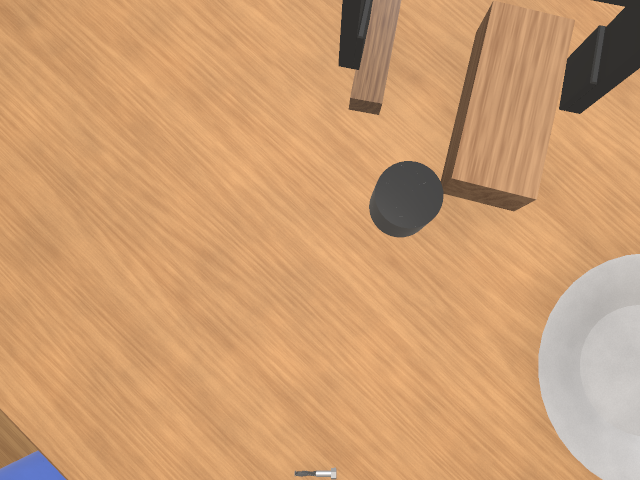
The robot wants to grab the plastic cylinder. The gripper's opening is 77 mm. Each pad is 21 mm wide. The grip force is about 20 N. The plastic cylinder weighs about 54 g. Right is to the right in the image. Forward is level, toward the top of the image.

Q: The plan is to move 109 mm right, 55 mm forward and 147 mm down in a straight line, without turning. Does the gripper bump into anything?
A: Yes
